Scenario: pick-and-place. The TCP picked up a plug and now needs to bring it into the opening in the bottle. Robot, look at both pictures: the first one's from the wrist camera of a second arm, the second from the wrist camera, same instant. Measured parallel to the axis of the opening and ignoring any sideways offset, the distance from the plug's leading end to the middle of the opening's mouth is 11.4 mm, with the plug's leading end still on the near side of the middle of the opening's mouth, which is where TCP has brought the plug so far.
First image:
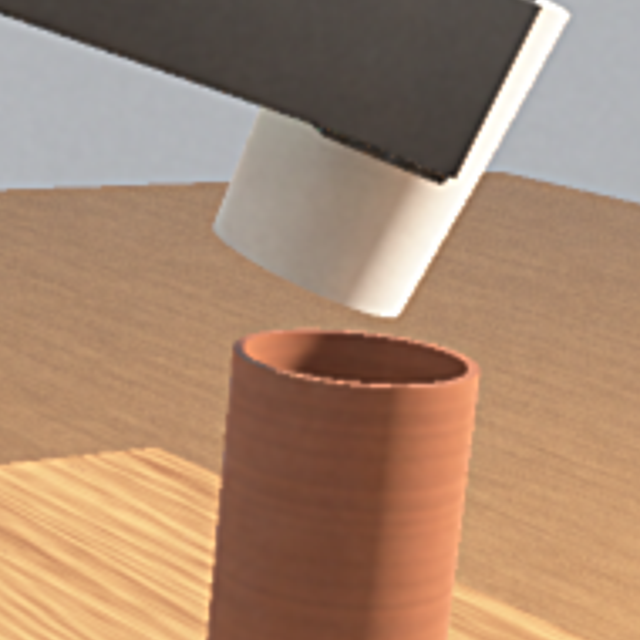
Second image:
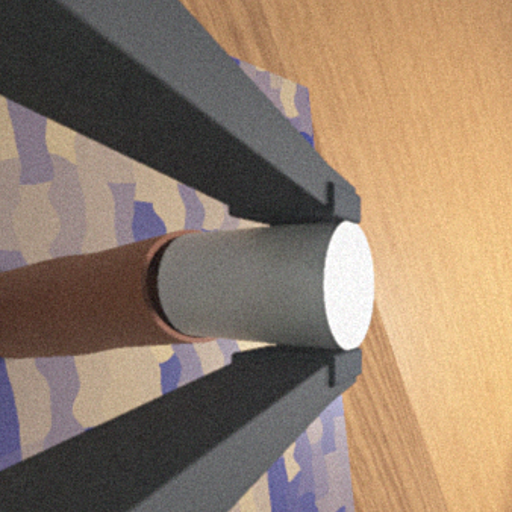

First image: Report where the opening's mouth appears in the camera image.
[355, 356]
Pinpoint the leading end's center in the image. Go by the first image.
[305, 269]
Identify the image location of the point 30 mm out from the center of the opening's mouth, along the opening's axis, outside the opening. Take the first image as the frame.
[380, 125]
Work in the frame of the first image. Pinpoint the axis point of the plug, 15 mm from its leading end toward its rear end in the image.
[357, 162]
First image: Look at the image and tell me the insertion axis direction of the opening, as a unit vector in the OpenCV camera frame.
[-0.07, 0.96, 0.27]
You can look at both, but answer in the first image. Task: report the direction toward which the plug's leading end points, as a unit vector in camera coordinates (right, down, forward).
[-0.40, 0.87, 0.28]
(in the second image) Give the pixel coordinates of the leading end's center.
[196, 284]
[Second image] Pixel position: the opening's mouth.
[199, 286]
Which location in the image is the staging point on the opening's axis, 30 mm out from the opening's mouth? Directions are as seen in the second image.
[271, 274]
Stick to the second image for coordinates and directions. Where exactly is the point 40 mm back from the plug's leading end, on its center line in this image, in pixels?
[344, 286]
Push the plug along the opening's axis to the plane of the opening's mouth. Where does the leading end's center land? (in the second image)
[171, 289]
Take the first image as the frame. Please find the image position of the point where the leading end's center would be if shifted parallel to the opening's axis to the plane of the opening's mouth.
[297, 356]
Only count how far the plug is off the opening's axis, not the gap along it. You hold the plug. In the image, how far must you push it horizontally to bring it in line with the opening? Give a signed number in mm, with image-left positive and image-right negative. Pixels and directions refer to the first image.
-7.5 mm
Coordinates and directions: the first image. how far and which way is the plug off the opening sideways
7.5 mm left
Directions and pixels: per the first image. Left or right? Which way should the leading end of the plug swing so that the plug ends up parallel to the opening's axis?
Right
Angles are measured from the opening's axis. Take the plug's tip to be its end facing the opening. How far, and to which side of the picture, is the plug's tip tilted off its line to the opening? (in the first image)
20° to the left
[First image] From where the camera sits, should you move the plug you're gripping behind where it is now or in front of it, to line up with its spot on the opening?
Behind
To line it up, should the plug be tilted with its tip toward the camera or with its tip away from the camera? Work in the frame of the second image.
Tilt it 18° with its tip away from the camera.
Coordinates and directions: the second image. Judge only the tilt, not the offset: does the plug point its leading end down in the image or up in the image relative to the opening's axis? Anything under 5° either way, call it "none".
Up
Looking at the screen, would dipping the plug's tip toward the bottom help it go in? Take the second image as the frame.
Yes
